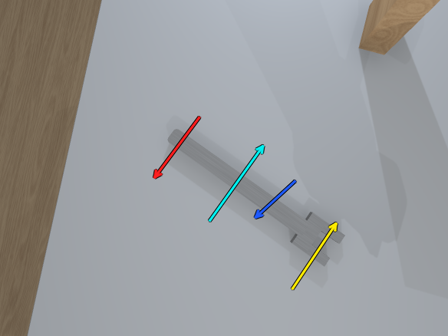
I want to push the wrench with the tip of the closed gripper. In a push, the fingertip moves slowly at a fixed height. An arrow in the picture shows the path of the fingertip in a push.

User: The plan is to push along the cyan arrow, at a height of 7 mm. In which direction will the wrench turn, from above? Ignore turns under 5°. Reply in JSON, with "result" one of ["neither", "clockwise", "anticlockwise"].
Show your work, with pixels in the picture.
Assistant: The push goes from (209, 220) to (262, 146).
In the picture, it goes mostly up.
The center of mass is at (258, 196).
The push's line passes left of the center of mass.
Pushing up, left of the center of mass, turns it clockwise.
Answer: {"result": "clockwise"}
